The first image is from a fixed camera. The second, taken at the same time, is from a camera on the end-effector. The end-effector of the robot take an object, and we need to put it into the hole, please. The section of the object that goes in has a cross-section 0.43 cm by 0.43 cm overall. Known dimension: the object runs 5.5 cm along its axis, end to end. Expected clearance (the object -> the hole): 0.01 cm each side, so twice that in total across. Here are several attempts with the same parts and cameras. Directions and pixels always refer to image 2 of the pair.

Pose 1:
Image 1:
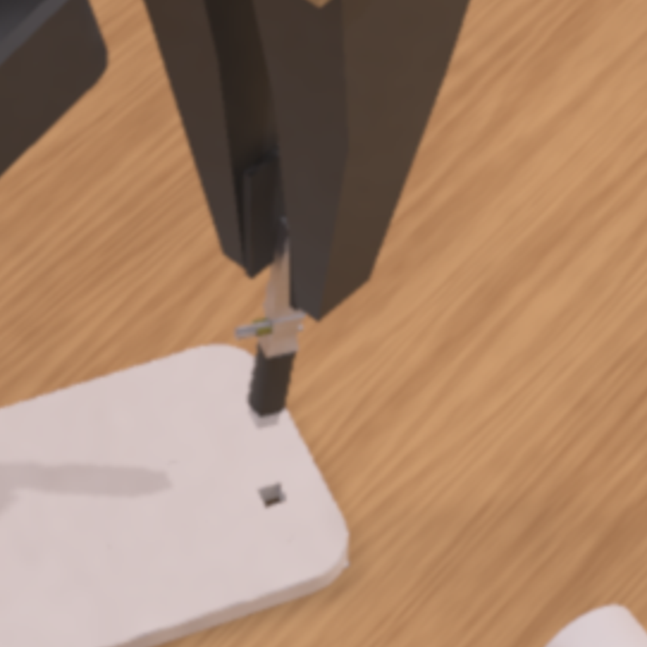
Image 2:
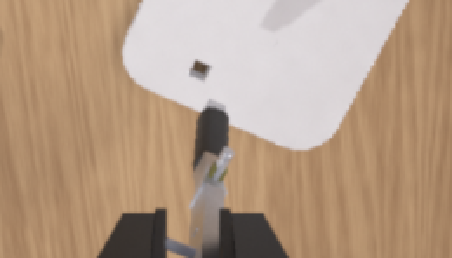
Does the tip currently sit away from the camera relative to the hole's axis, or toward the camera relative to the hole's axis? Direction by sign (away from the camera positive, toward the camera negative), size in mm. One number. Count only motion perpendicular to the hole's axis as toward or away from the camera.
1.0
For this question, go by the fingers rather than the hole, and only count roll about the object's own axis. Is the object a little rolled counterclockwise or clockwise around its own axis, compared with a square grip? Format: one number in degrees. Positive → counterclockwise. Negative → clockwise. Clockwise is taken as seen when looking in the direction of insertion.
-24.3
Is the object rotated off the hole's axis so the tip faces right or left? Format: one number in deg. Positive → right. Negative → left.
4.0
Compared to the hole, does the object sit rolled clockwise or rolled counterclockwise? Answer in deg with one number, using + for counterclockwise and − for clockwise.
-0.1
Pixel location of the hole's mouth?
(200, 70)

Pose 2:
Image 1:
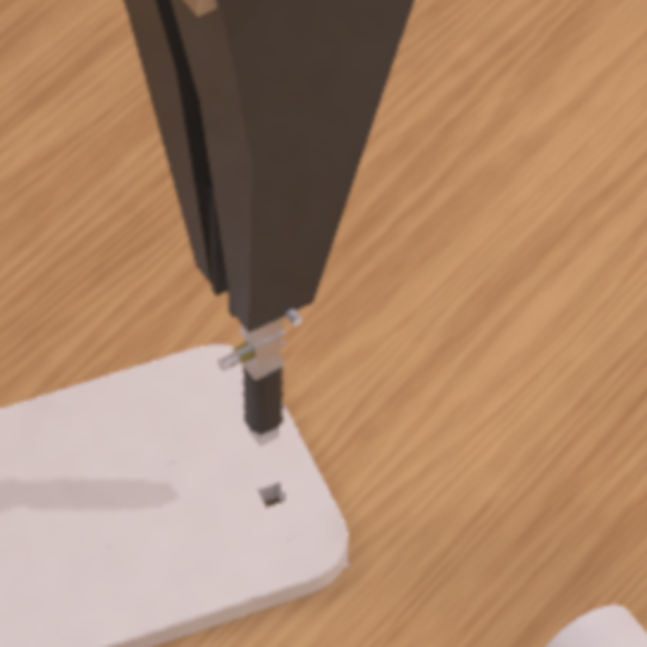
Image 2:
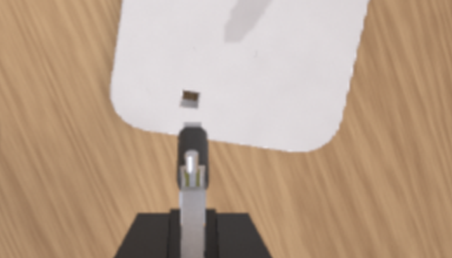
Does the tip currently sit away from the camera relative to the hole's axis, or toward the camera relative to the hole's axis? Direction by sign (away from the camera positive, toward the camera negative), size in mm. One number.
-1.4
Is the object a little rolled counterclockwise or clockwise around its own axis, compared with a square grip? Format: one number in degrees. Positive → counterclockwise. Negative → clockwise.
1.6
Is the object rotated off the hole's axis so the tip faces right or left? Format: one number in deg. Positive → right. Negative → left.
0.0
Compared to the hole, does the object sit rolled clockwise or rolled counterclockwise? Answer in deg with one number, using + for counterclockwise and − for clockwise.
10.7
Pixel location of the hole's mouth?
(190, 99)
